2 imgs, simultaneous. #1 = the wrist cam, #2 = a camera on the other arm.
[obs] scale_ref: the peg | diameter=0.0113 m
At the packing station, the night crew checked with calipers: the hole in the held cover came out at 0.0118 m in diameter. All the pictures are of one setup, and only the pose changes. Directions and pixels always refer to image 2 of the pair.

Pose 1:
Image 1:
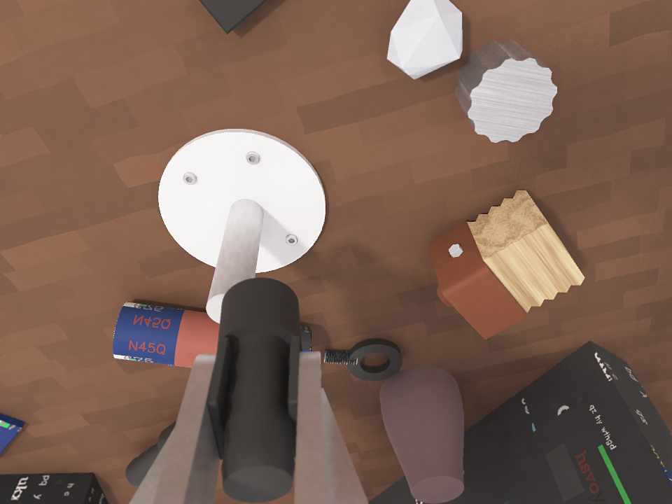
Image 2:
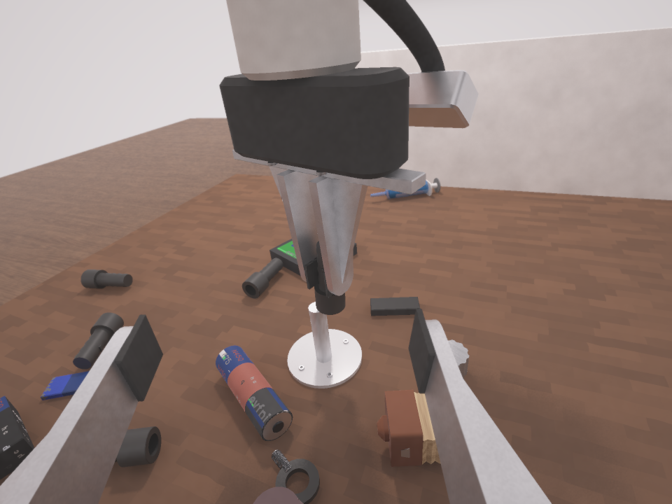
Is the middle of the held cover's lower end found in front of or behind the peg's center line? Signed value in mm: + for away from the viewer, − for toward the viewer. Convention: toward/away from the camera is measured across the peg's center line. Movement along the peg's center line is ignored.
-4
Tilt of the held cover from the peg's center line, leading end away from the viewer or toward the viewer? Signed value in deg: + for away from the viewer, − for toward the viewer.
3.2
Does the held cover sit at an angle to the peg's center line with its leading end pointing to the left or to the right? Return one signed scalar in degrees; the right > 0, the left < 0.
-2.8
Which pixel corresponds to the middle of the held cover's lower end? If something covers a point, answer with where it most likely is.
(330, 305)
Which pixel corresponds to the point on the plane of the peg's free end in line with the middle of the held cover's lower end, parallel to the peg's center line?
(331, 308)

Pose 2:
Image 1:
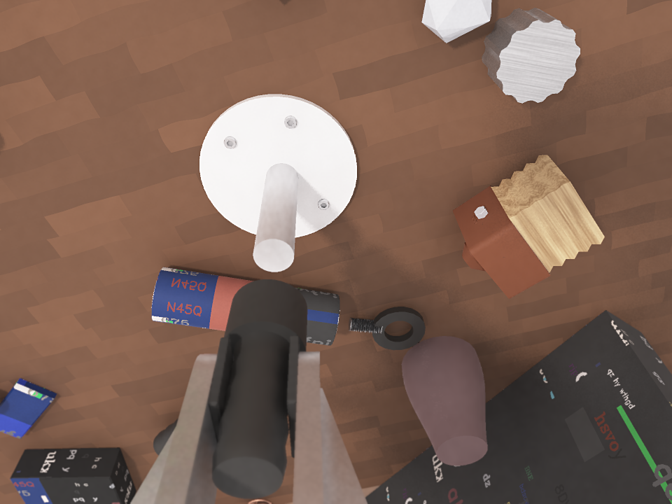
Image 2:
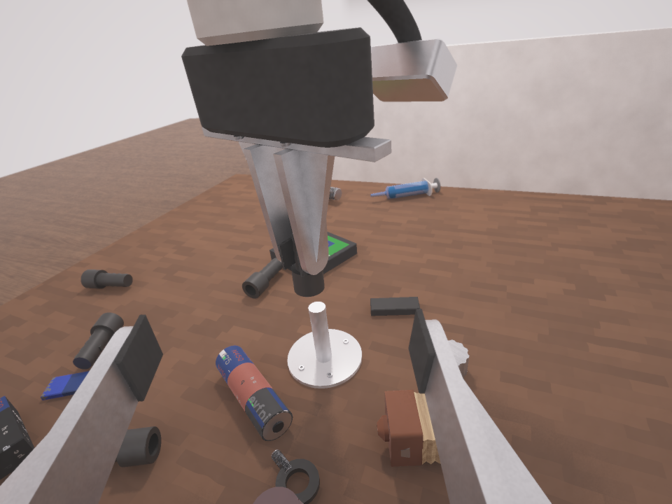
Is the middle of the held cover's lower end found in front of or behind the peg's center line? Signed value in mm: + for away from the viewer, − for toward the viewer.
-2
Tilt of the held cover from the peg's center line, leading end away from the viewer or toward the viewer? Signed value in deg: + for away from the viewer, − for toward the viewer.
-2.0
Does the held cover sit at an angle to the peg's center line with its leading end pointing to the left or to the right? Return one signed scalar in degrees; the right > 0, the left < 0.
-1.5
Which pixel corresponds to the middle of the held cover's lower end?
(309, 288)
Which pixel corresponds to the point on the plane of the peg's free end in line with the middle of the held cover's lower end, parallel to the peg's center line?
(312, 310)

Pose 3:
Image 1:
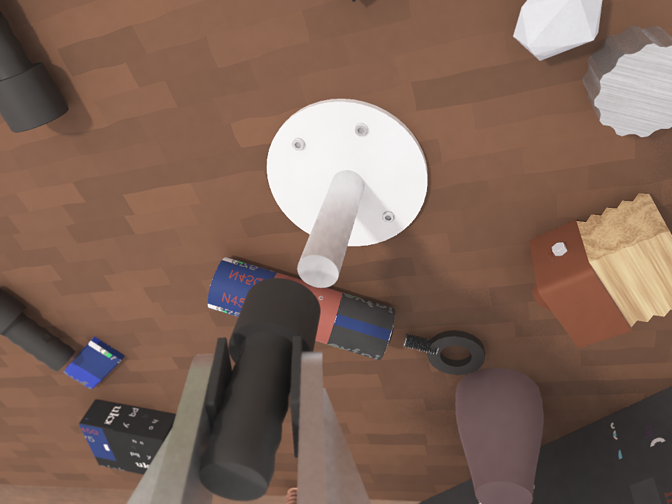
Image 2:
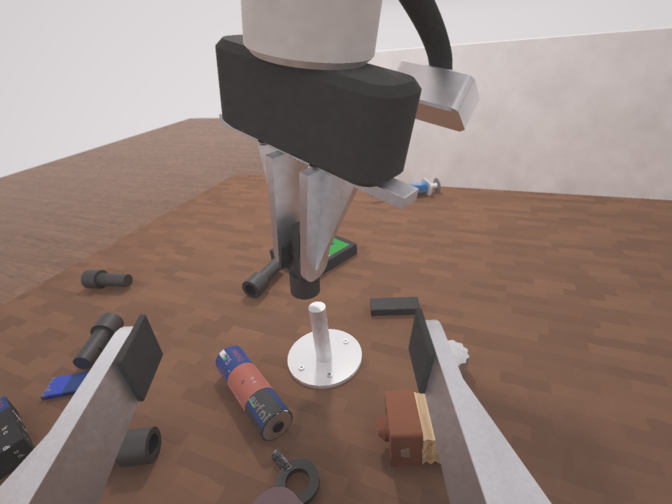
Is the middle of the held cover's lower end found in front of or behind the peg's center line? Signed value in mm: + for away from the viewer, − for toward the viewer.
3
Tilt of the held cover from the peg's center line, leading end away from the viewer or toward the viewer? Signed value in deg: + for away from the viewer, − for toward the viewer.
2.4
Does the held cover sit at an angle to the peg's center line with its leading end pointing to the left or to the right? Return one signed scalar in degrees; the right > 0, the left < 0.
-4.7
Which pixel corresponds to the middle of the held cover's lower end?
(305, 290)
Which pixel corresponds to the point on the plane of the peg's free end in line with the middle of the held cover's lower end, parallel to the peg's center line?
(307, 305)

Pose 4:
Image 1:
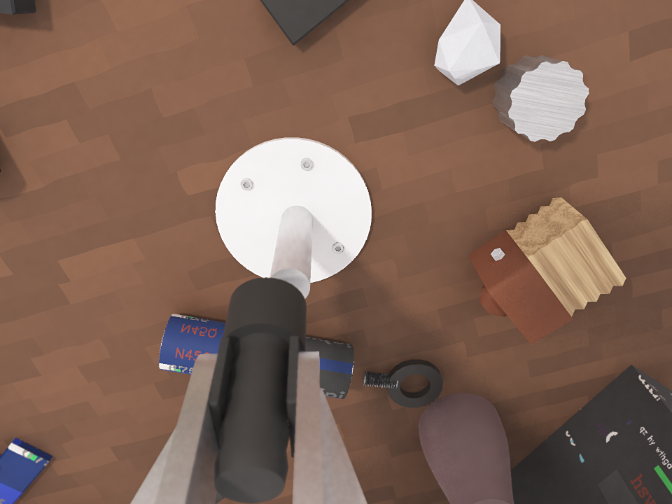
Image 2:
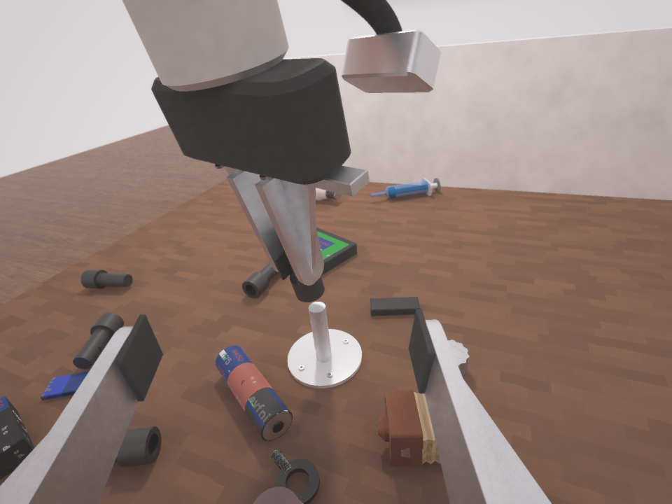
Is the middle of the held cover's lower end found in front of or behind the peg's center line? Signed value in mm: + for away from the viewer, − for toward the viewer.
4
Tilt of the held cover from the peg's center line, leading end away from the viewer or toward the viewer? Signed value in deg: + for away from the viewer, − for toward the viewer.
7.8
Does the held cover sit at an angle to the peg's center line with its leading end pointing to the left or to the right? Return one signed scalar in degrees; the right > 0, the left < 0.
7.6
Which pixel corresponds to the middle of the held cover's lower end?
(310, 291)
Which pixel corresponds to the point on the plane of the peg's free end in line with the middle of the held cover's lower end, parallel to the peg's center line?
(312, 304)

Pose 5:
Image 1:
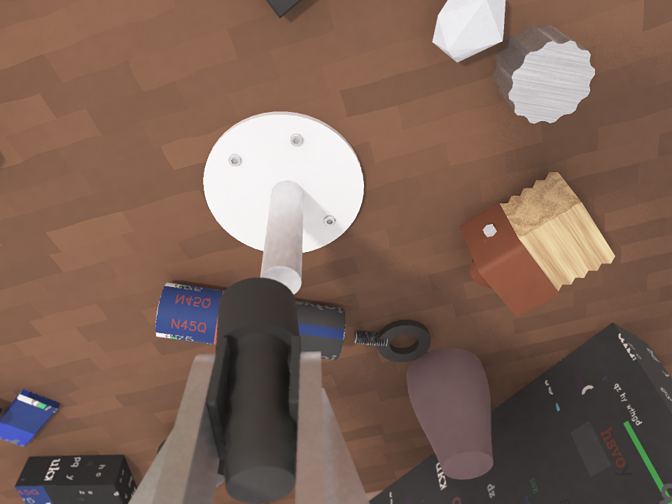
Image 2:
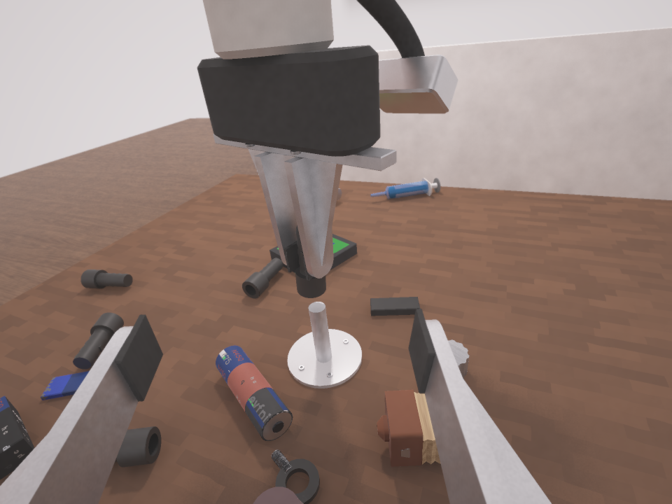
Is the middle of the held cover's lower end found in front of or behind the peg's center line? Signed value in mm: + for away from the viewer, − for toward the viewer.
5
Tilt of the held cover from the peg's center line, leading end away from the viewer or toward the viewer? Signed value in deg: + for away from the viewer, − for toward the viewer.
4.6
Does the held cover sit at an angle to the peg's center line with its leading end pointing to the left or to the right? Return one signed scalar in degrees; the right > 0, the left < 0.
-3.3
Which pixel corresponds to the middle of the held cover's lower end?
(311, 288)
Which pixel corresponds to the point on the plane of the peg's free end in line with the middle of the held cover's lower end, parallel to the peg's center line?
(313, 302)

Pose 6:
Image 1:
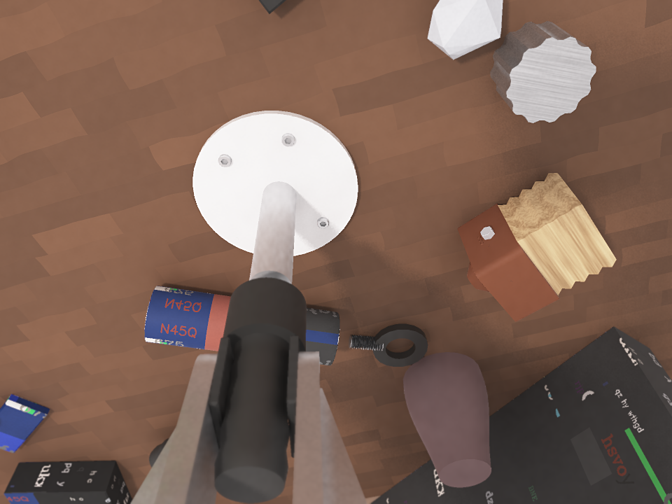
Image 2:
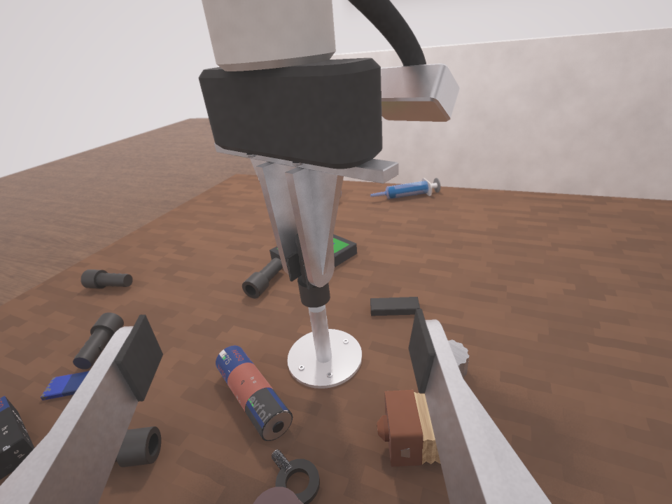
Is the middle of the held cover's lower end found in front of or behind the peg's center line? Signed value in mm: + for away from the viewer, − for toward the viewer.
0
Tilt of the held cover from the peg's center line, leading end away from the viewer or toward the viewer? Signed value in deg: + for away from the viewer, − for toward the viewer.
0.0
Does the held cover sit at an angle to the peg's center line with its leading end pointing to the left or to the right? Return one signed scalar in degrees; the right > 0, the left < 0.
0.0
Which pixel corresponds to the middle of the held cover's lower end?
(315, 298)
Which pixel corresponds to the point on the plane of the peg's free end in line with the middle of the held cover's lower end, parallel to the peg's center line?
(316, 307)
